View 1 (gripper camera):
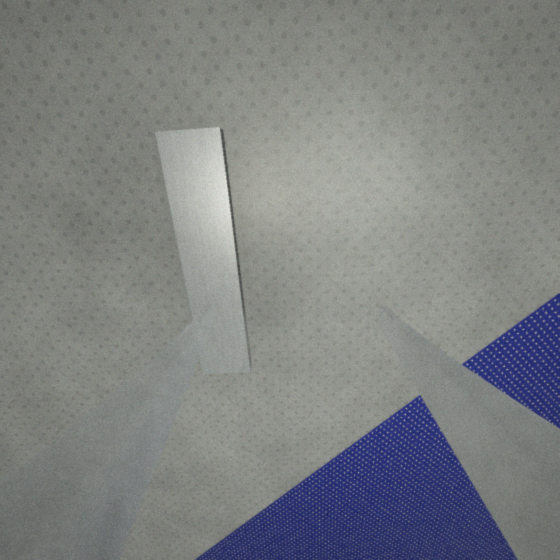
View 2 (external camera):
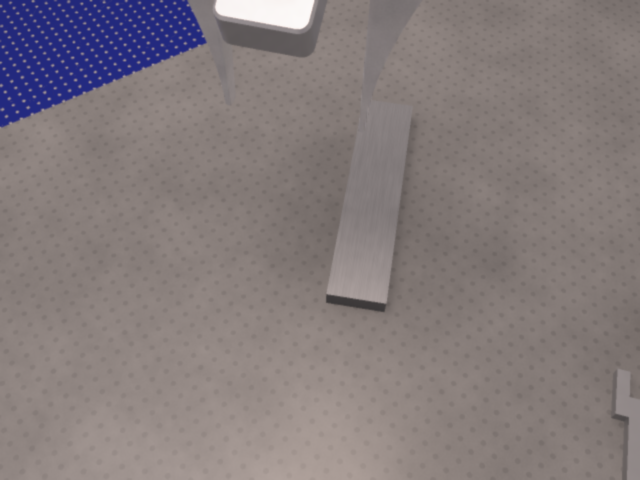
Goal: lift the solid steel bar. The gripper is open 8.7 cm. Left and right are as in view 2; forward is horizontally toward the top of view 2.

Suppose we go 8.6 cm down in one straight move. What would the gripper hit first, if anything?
The solid steel bar
